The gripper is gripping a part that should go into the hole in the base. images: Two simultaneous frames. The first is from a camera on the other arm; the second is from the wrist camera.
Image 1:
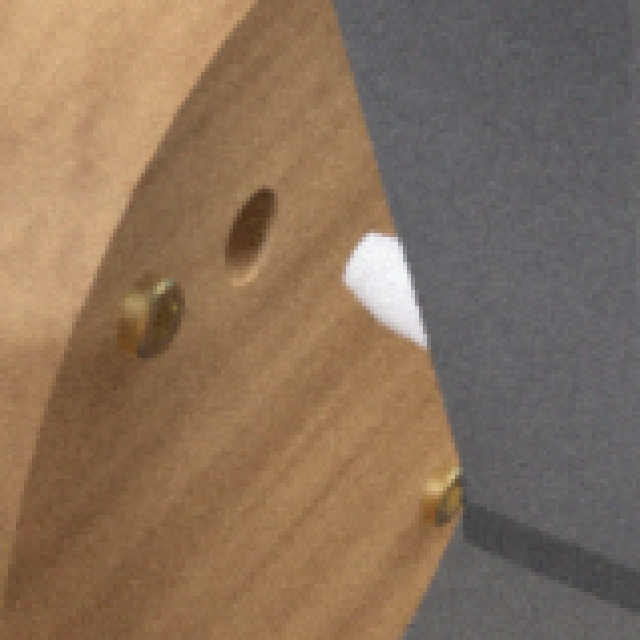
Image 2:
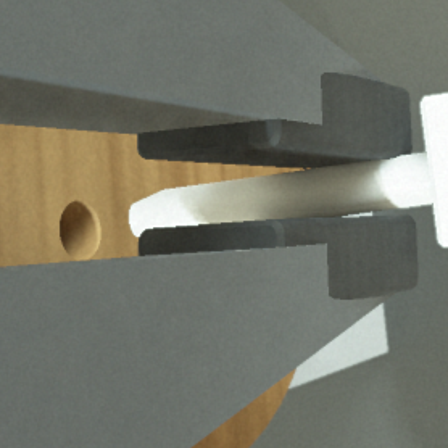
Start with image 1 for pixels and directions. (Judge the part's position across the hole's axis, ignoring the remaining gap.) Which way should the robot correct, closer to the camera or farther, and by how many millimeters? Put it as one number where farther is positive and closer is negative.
+0.9 mm
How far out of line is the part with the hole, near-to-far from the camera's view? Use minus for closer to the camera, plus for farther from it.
-0.9 mm
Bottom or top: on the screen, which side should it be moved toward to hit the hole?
bottom
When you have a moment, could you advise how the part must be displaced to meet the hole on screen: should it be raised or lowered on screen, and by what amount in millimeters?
Lowered, 1.0 mm
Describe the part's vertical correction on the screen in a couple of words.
Move it down
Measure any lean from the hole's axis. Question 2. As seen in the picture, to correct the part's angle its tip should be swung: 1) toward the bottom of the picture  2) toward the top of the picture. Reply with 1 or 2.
1
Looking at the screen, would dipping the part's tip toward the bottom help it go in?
Yes
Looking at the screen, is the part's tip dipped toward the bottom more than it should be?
No
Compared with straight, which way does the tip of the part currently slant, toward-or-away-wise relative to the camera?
Toward the camera
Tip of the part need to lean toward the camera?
No
